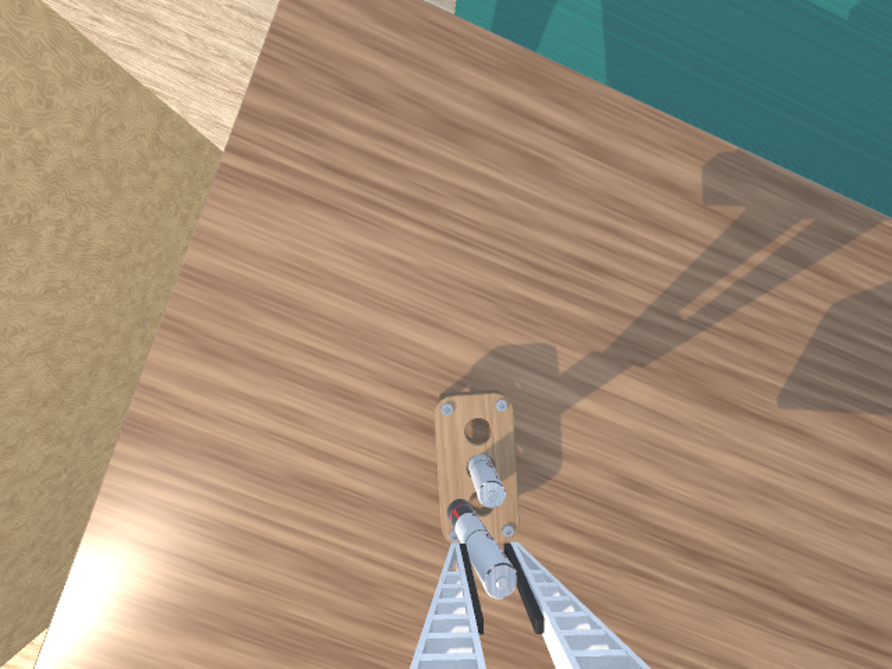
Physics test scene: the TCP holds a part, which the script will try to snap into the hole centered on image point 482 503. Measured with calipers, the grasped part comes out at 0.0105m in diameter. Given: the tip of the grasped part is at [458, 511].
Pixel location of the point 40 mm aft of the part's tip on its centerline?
[496, 572]
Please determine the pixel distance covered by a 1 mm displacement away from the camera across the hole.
2.2
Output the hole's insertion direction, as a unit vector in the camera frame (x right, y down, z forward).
[-0.03, -0.07, 1.00]
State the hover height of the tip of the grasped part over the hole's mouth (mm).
9 mm
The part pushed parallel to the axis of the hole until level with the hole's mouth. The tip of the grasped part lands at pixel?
[456, 499]
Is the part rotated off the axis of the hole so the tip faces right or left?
Left
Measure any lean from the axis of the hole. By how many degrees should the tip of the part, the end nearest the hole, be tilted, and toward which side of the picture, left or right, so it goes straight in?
11° to the right
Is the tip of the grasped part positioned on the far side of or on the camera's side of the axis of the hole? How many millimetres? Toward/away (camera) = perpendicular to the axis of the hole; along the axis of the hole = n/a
Camera's side, 5 mm
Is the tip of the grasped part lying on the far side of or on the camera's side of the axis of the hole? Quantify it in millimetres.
Camera's side, 5 mm
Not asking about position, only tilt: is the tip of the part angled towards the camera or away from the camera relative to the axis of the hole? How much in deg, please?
Away, 1°
